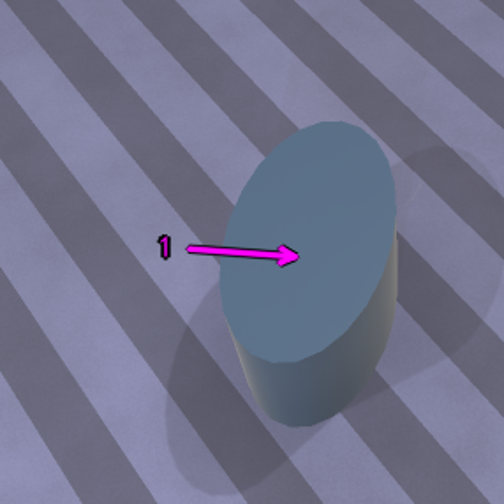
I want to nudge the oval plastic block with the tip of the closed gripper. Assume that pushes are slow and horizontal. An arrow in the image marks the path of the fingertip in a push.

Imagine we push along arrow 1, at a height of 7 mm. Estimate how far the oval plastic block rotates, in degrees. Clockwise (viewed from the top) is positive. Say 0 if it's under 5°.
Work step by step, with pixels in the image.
The push goes from (189, 249) to (294, 256).
In the image, it goes mostly right.
The center of mass is at (316, 272). Projected to the push's height, it's at (319, 296).
The push's line passes above the center of mass.
Pushing right, above the center of mass, turns it clockwise.
Answer: 8
